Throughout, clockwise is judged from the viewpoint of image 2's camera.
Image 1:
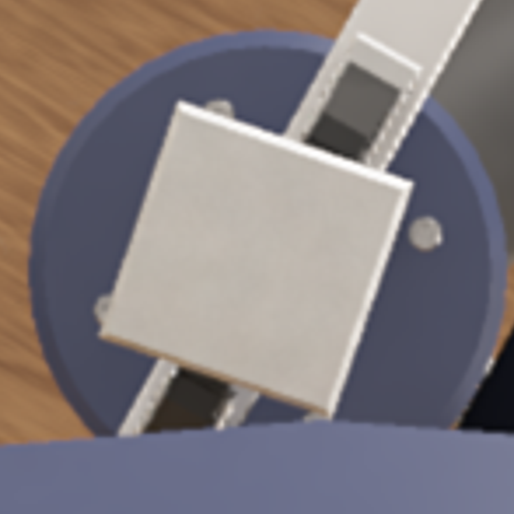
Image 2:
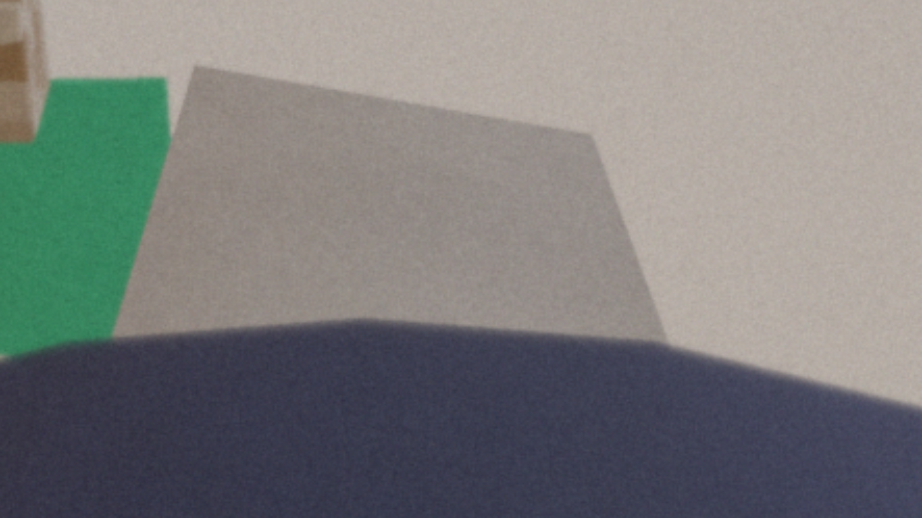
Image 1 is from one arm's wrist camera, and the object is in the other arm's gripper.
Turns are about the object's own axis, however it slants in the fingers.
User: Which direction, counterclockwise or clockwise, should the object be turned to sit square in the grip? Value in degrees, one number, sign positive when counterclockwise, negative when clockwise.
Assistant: +10.2
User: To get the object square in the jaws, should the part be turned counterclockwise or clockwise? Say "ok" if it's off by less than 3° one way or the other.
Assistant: Counterclockwise
